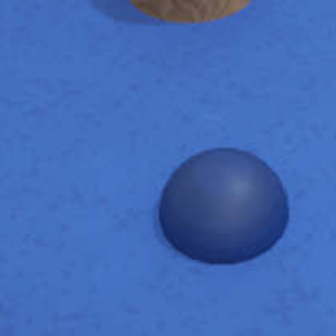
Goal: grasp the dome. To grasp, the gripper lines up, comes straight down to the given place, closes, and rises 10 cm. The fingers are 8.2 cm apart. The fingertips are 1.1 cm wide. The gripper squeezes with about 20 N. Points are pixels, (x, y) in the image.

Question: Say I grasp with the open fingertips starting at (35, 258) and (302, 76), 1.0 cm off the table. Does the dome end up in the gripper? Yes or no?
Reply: No
